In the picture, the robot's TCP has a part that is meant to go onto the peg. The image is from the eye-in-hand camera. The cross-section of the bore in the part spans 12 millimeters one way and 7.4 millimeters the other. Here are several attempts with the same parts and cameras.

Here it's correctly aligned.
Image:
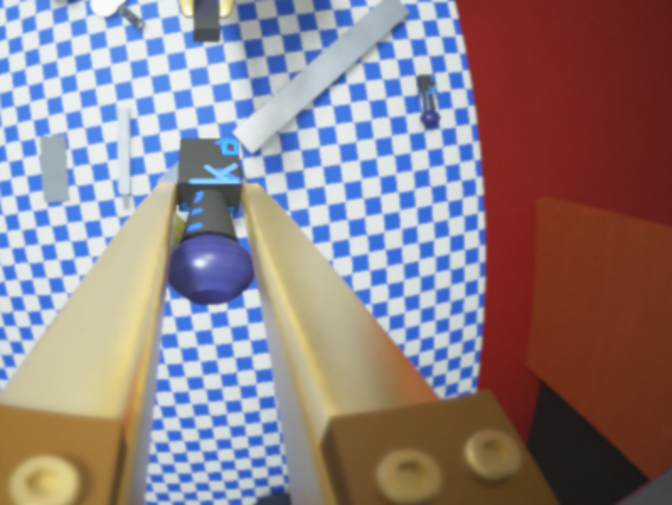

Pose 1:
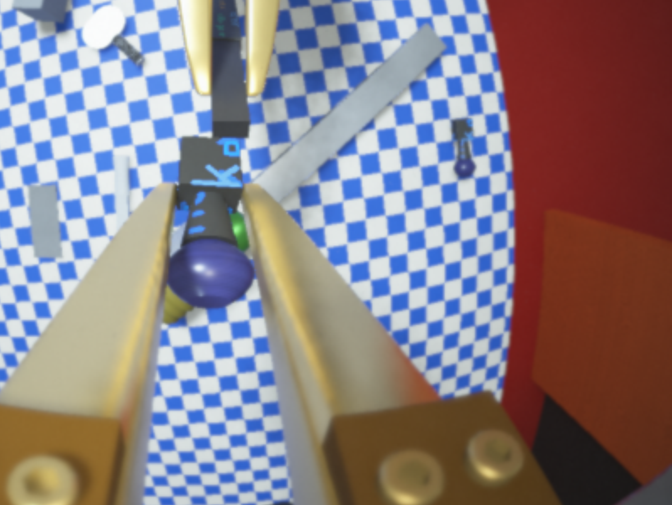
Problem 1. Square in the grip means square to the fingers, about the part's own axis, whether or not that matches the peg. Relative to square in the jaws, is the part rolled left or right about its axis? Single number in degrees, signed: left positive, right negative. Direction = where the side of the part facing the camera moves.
-5
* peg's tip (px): [230, 129]
